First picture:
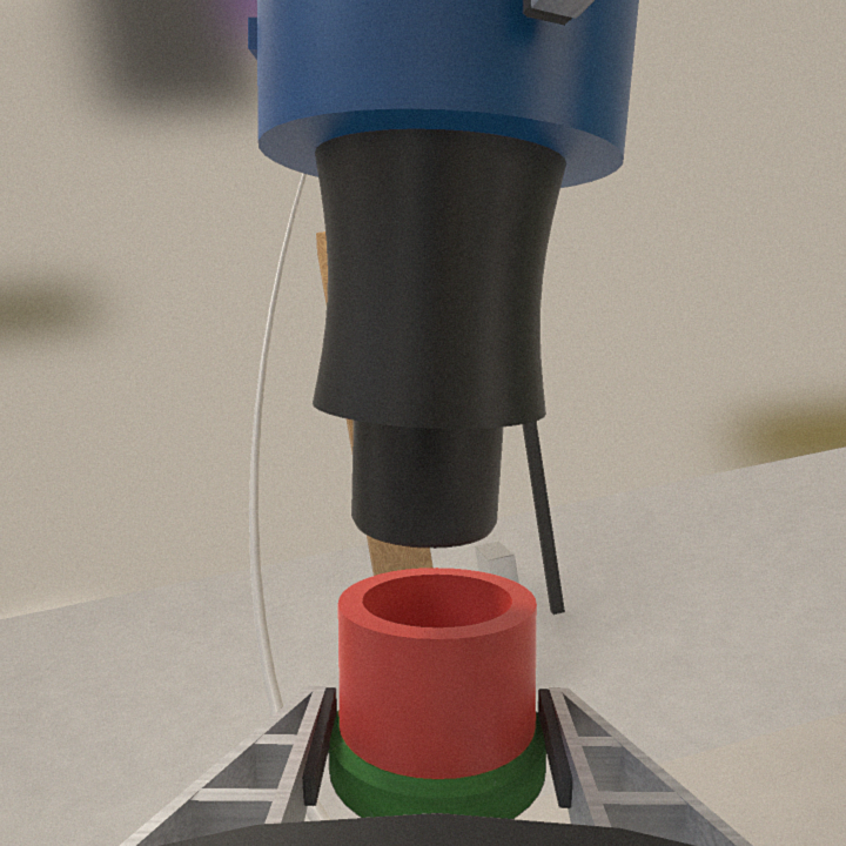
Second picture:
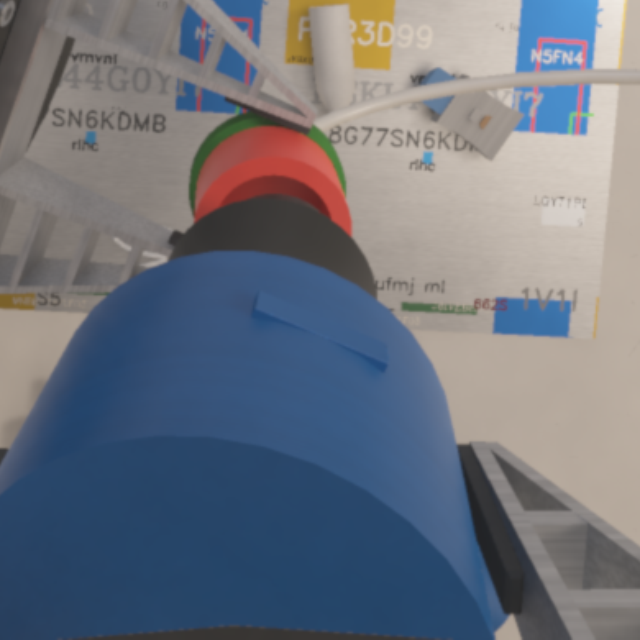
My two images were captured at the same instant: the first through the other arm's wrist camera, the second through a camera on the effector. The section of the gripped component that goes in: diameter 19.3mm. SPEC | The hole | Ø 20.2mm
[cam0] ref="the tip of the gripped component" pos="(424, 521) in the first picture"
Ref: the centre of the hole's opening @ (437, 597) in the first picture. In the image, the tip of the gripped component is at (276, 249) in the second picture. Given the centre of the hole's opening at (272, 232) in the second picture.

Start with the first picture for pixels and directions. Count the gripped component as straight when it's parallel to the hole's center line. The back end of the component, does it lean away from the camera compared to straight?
No
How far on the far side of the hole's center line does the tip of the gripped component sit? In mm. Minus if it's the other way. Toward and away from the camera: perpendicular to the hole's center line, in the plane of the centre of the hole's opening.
-0.7
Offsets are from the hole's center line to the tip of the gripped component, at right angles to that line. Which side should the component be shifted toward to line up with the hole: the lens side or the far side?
the far side
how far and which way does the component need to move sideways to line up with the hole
1.7 mm right
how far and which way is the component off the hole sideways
1.7 mm left
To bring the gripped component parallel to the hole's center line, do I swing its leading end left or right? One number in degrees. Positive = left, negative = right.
-3
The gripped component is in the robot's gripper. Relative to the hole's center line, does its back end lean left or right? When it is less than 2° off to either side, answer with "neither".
Right
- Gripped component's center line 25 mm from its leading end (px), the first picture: (432, 332)
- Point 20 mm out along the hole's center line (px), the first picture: (437, 451)
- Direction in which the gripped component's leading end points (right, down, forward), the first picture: [-0.04, 0.98, 0.19]
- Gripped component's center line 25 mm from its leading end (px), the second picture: (262, 335)
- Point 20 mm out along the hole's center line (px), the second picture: (280, 290)
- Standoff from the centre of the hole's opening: 10.7 mm
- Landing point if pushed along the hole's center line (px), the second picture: (272, 221)
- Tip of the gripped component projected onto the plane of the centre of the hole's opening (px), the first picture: (424, 599)
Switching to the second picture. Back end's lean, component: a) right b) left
b
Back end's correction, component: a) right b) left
a
